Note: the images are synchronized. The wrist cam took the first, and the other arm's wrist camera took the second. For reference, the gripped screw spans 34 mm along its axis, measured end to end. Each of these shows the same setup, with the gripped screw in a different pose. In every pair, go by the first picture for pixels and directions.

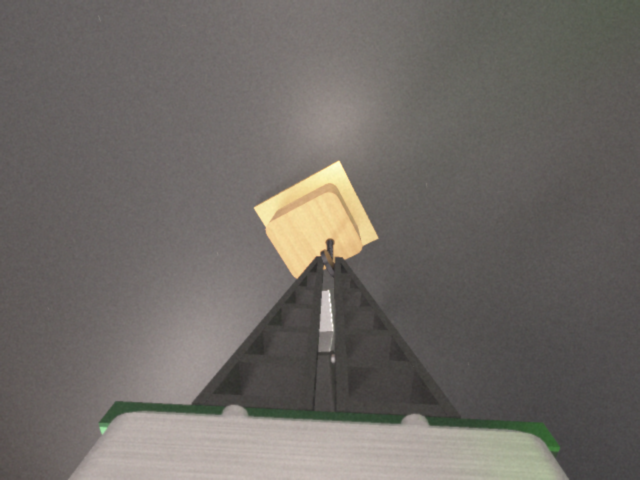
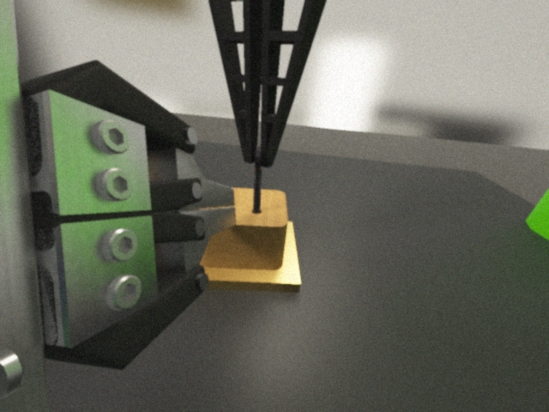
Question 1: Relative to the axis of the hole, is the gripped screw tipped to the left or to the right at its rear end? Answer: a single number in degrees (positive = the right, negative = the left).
0
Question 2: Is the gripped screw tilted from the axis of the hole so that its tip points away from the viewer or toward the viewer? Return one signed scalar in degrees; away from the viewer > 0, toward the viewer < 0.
0
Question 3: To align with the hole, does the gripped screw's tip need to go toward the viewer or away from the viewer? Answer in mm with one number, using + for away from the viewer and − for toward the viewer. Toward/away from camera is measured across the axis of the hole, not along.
0.0

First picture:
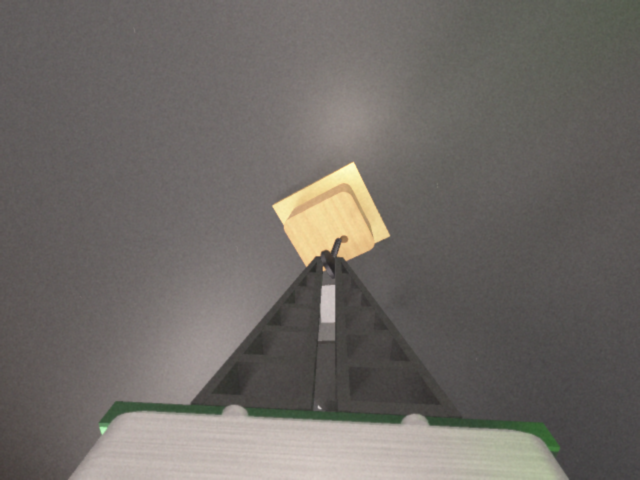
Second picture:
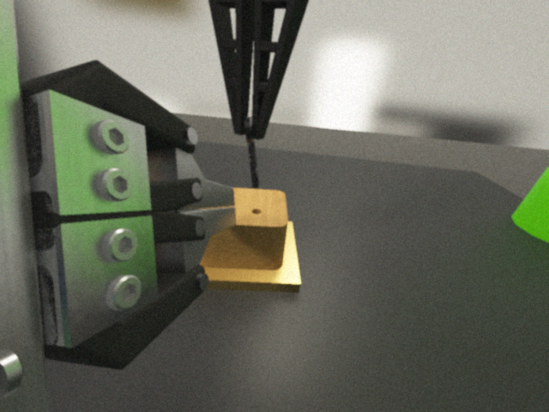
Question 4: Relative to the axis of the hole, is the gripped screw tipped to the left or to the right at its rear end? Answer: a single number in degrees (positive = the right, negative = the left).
-7
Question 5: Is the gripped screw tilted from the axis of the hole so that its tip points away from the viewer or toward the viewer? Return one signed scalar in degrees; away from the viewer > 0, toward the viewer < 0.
-3
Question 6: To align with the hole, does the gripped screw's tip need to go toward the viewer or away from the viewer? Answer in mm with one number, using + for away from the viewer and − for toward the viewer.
3.5

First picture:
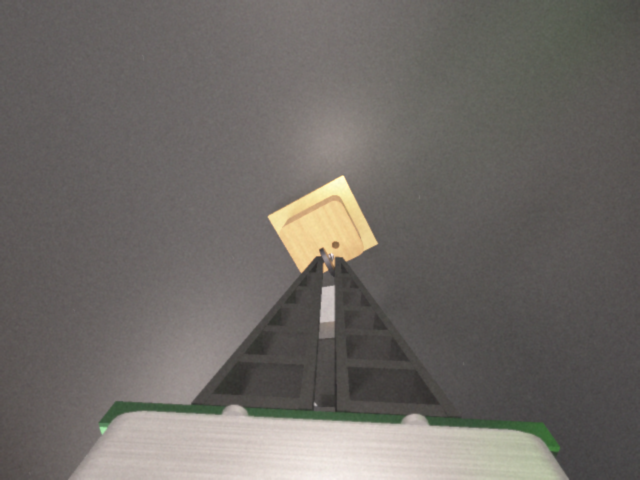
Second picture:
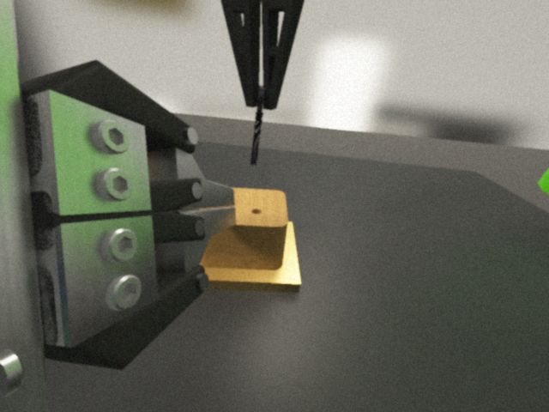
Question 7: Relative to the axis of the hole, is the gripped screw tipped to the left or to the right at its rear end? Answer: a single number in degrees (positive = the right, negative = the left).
-2
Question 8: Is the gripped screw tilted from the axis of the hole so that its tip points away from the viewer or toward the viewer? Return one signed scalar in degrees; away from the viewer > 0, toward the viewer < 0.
14
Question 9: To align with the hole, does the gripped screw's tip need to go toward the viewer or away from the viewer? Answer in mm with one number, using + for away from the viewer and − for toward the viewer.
0.7

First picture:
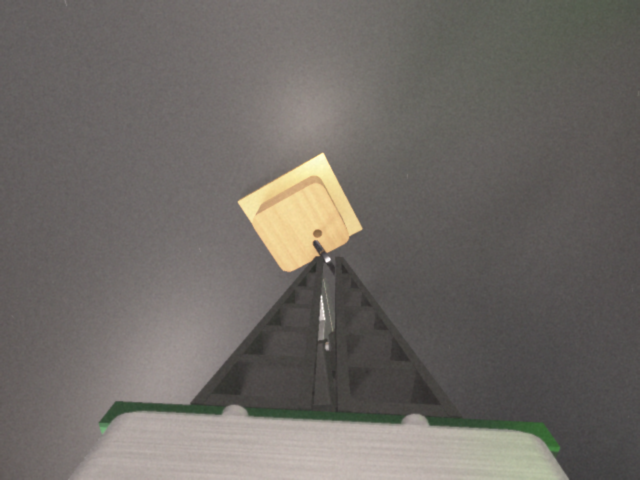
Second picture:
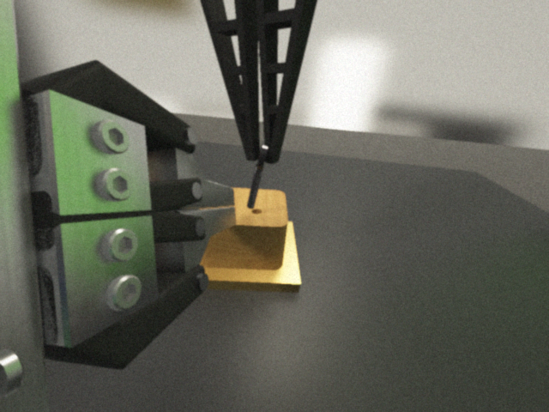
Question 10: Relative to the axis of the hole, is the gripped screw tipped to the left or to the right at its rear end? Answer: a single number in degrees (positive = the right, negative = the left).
12
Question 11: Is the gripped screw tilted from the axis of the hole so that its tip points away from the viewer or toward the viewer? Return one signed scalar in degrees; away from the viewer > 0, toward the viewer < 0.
-2
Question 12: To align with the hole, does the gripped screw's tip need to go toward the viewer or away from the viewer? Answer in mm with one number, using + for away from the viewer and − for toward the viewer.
-3.9
